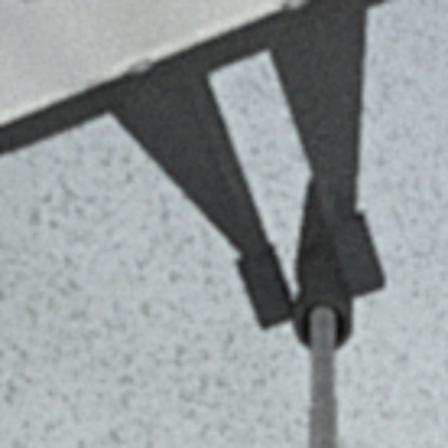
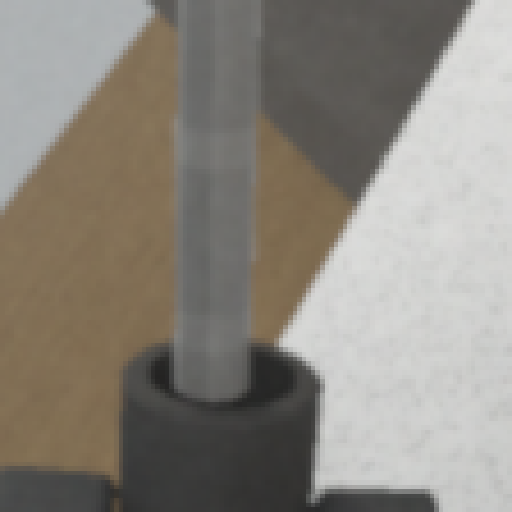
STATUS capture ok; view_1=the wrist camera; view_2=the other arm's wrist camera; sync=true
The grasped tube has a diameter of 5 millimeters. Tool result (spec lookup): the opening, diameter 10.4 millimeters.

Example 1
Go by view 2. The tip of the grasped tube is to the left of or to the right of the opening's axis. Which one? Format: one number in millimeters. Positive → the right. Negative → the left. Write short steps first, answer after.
Leading end at [211, 383], opening at [222, 374]
Gap along the axis ≈ 0.2 mm
Pushed straight in, it lands at [211, 387]
Its miss has a component of 10.5 px to the left
Scale that way ≈ 14.69 px/mm
Offset = 10.5 / 14.69 = 0.7 mm
Answer: -0.7
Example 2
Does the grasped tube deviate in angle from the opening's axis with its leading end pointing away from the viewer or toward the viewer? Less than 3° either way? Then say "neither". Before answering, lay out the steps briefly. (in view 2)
If it were straight, the grasped tube would be seen about 64° from end-on
It's seen about 63° from end-on
Its back end leans 64 - 63 = 1° toward the viewer, so its leading end points away from the viewer
Answer: neither
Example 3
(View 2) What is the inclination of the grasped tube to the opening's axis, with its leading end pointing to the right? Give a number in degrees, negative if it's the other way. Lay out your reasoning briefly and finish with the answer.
Leading end at [211, 383]
20 mm back along its center line: [217, 96]
If it were straight, that would be at [227, 95]
The difference has a component of 9.9 px to the left
At about 16.0 px/mm, that's 9.9 / 16.0 = 0.6 mm
Its back end leans asin(0.6 / 20) = 2° that way, so its leading end points to the right
Answer: 2
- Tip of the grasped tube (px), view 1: [322, 317]
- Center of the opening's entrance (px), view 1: [323, 325]
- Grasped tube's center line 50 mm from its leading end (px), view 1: [323, 407]
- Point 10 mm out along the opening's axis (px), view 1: [322, 342]
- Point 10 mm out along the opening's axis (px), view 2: [230, 239]
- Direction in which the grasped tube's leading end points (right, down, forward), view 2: [-0.03, 0.98, 0.20]
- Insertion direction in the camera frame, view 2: [-0.06, 0.98, 0.18]
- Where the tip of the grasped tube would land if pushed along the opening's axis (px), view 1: [322, 316]
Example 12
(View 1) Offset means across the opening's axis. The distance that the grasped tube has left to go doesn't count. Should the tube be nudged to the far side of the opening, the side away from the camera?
Yes
